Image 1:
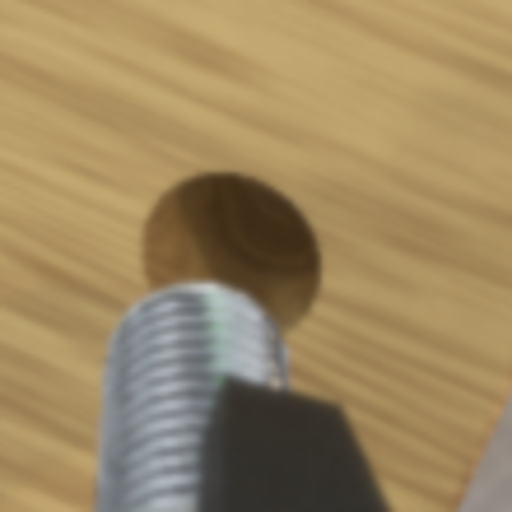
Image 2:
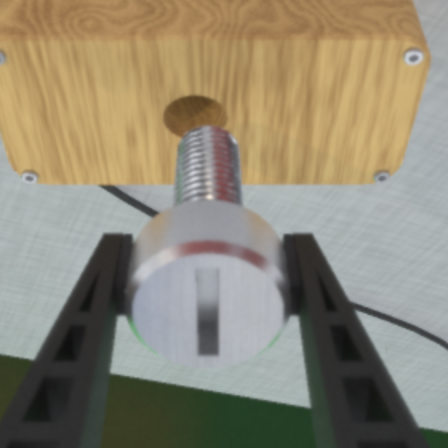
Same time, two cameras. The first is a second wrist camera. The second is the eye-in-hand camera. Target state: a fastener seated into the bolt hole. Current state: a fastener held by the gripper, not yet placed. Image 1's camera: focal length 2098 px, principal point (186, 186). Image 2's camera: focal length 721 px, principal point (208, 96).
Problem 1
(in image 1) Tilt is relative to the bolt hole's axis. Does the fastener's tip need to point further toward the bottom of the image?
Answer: Yes
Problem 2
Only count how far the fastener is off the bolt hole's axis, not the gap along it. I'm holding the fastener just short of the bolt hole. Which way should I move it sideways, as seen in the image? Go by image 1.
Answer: Left.
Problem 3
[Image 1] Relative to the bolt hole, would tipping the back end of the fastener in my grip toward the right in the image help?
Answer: No
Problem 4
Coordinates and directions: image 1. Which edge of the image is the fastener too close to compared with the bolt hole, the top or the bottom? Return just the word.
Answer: bottom
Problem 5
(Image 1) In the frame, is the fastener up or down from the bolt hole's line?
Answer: It's down from the line in the frame.
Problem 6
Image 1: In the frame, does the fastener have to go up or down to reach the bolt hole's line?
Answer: It has to go up in the frame.
